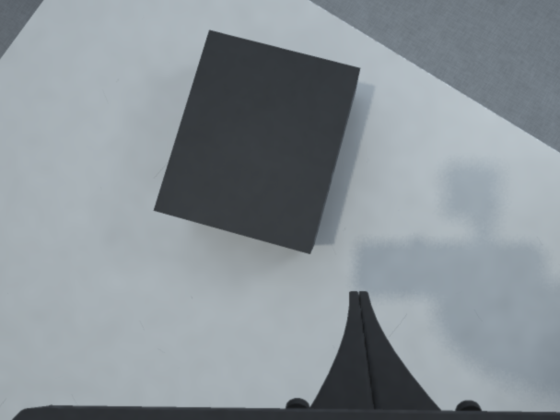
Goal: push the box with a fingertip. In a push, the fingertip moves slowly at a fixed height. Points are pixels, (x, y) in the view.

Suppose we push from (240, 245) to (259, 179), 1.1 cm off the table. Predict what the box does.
It slides along with almost no turn.

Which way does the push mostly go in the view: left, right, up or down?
up
